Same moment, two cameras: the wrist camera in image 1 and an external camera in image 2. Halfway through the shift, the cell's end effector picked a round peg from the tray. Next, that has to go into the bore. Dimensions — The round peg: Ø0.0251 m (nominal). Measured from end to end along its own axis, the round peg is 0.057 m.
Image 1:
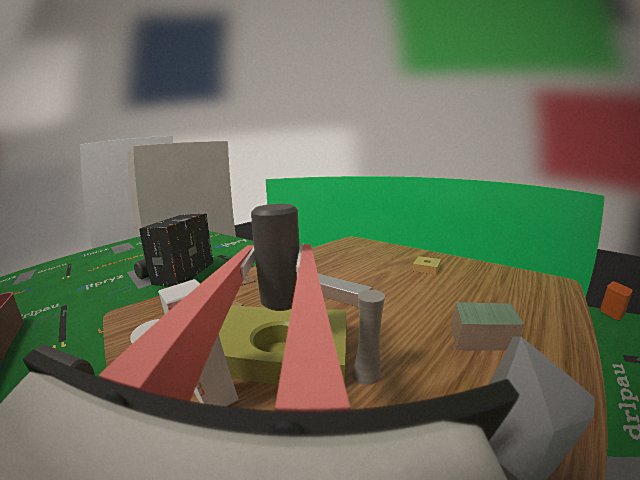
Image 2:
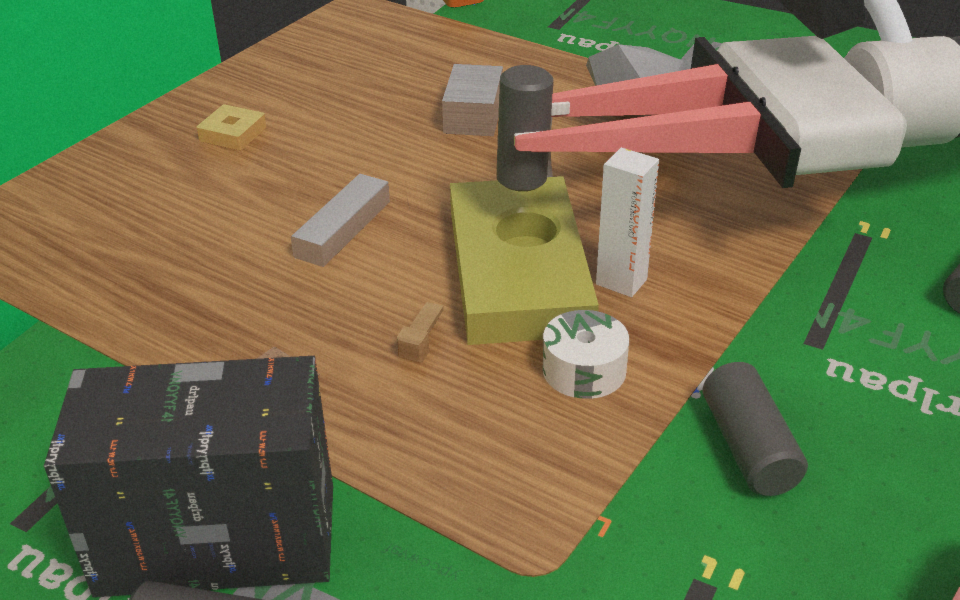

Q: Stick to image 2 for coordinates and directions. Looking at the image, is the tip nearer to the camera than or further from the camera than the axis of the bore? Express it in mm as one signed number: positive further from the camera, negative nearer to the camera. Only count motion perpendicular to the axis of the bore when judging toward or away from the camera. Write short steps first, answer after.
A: Image 2: tip at (521, 180), bore at (526, 226)
Image 1: tip at (281, 301), bore at (276, 335)
Let g be the gap along the axis, d the offset away from image 2's camera, and s the offset to the right in image 2
s ≈ -2.8 mm
In image 2 it looks 22.7 mm out along the axis: 0.82 g + 0.58 d = 22.7
In image 1 it looks 6.1 mm across the axis (right is positive): 0.9 d - 0.45 s = 6.1
Solving: g = 23.9 mm, d = 5.4 mm
Answer: +5.4

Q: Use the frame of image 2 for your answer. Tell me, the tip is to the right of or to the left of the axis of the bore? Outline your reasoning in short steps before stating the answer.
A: Tip at (521, 180), bore at (526, 226)
Gap along the axis ≈ 24.0 mm
Pushed straight in, it lands at (520, 220)
Its miss has a component of 5.5 px to the left
Scale that way ≈ 1.97 px/mm
Offset = 5.5 / 1.97 = 2.8 mm
Answer: left

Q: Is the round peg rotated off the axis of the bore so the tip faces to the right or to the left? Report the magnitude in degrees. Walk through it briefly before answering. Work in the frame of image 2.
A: Tip at (521, 180)
50 mm back along its center line: (526, 88)
If it were straight, that would be at (522, 90)
The difference has a component of 3.7 px to the right
At about 2.13 px/mm, that's 3.7 / 2.13 = 1.7 mm
Its top leans asin(1.7 / 50) = 2° that way, so its tip points to the left
Answer: left, 2°

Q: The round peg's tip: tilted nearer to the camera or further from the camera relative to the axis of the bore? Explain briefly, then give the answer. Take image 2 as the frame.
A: If it were straight, the round peg would be seen about 57° from end-on
It's seen about 59° from end-on
Its top leans 59 - 57 = 2° further from the camera, so its tip points nearer to the camera
Answer: nearer

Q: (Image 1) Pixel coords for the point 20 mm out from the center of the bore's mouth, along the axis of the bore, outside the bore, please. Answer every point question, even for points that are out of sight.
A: (272, 308)

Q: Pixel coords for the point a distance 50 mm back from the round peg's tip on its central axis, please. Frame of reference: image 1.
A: (274, 219)

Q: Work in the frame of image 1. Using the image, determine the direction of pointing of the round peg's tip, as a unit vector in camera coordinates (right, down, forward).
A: [0.02, 0.95, 0.30]

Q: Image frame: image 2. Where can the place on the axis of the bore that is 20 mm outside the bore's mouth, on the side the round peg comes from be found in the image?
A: (526, 193)

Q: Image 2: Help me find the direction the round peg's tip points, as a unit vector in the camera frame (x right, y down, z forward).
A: [-0.02, 0.80, 0.61]

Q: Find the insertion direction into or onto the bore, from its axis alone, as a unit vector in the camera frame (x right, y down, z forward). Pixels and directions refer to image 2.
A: [0.01, 0.78, 0.63]

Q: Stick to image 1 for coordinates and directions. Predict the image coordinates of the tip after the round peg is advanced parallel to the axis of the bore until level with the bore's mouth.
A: (285, 334)

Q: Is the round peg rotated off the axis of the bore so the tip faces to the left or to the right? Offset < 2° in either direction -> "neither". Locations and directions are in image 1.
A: neither
